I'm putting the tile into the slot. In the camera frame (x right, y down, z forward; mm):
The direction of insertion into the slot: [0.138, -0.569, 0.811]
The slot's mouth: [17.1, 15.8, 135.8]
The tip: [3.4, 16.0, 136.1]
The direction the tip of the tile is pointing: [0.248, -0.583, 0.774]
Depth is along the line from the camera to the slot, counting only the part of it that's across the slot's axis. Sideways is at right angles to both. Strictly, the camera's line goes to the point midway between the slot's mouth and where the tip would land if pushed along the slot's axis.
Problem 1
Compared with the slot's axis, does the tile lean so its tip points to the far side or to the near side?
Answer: near side
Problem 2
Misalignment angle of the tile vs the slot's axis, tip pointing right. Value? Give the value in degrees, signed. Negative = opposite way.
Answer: 6
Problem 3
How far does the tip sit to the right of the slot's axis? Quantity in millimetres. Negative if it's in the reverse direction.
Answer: -13.5
